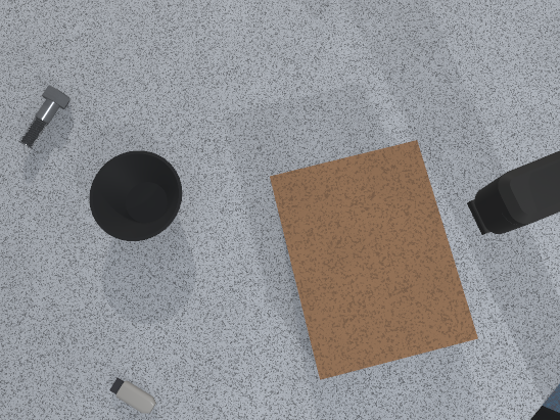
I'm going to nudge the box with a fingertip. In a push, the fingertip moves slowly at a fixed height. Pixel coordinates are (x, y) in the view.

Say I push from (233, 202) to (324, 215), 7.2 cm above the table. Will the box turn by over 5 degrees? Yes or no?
Yes
